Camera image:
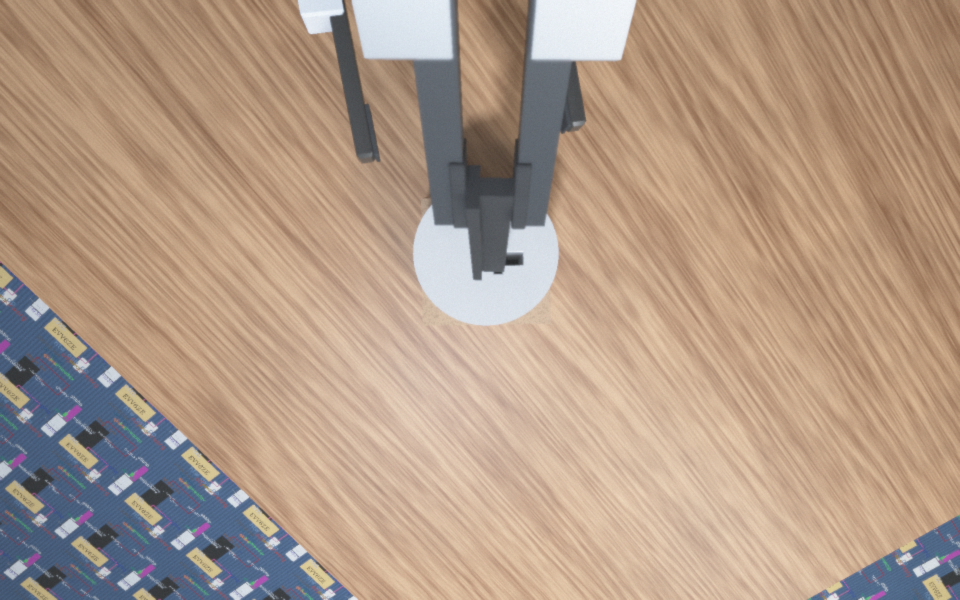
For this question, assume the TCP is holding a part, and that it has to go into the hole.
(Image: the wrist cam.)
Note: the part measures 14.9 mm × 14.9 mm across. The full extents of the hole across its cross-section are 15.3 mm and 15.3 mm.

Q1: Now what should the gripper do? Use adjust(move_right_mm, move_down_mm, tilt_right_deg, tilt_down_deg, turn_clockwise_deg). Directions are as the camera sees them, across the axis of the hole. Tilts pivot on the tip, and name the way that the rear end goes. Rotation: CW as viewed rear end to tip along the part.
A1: adjust(9.9, -4.7, 0, 11, -2)

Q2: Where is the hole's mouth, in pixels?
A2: [508, 258]

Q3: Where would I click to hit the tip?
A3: [488, 265]

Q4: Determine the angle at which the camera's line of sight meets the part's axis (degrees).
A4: 17.5 deg

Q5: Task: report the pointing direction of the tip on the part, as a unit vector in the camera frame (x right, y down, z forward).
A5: [0.01, 0.23, 0.97]

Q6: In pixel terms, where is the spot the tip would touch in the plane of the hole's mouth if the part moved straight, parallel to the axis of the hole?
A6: [488, 267]

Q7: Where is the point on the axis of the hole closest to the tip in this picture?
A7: [509, 255]
